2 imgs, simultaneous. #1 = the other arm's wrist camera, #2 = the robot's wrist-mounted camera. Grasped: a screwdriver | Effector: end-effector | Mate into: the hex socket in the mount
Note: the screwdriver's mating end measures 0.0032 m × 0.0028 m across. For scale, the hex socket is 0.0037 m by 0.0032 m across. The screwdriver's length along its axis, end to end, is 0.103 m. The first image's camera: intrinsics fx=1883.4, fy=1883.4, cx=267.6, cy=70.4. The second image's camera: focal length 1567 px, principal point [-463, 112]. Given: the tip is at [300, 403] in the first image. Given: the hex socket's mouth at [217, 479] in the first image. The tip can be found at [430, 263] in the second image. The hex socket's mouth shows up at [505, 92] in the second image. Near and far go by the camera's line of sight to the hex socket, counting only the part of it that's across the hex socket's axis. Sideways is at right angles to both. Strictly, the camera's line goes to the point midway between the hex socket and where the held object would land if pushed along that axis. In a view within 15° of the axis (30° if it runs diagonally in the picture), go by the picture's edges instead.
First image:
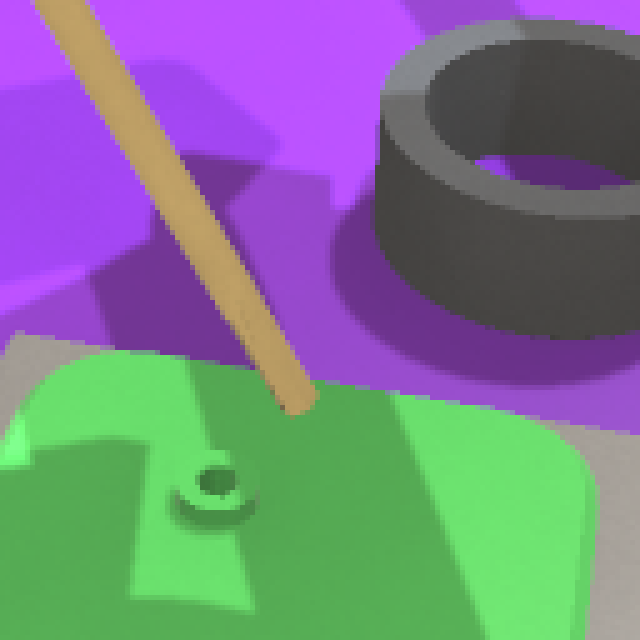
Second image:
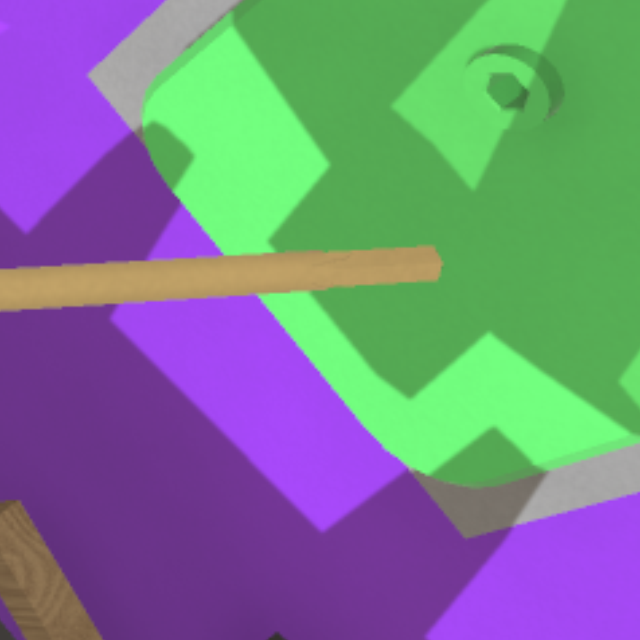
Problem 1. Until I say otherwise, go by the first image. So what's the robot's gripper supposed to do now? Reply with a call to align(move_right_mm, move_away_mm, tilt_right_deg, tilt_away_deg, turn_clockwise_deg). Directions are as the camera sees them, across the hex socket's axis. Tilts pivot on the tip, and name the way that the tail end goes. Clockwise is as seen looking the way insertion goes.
align(-6.5, 5.9, 27, -4, 13)
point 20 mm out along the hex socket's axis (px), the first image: [219, 293]
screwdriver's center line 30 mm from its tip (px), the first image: [117, 98]
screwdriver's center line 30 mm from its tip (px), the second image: [90, 284]
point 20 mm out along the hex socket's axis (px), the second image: [354, 201]
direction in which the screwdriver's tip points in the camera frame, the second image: [0.99, -0.04, 0.16]
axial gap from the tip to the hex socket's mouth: 0.014 m
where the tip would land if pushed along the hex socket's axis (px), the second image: [532, 185]
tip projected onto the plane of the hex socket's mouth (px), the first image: [295, 533]
